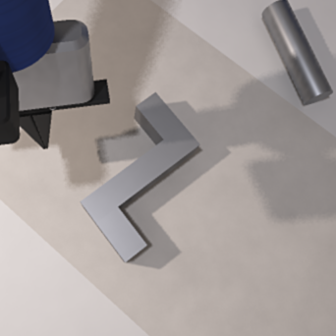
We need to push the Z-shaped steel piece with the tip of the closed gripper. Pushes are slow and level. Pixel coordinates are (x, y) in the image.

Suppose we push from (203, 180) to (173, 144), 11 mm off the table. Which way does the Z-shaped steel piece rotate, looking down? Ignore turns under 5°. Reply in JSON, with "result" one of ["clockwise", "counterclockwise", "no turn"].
{"result": "counterclockwise"}
